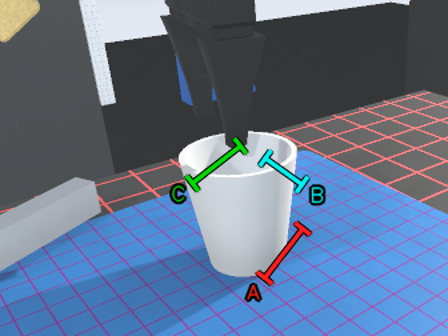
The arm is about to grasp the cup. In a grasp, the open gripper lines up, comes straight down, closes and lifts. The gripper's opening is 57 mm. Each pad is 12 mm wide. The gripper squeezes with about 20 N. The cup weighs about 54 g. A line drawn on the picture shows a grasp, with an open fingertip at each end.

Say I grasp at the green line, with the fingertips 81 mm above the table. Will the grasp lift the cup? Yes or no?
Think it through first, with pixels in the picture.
Open fingertips: (192, 183) and (240, 146)
Way in: clear.
Between the pads: nothing. They close 3 mm short of it.
Answer: No
